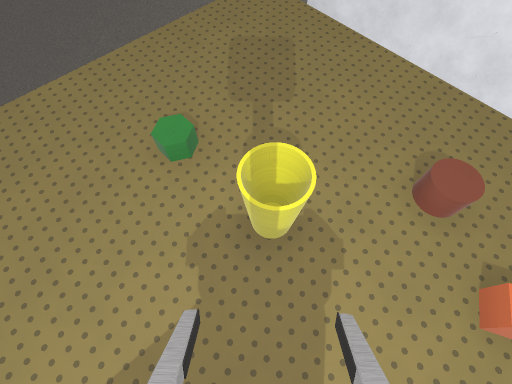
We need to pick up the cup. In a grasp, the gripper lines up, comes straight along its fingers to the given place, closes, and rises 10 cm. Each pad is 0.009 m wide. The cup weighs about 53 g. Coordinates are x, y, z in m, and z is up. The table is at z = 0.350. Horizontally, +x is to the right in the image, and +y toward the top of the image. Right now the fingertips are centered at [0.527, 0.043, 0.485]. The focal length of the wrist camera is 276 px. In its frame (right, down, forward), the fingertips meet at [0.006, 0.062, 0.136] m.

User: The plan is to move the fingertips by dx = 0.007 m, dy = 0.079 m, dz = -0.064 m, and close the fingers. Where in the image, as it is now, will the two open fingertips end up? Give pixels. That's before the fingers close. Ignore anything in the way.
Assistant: [230, 217] and [311, 218]

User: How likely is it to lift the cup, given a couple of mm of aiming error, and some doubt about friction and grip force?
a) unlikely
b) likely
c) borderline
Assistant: a
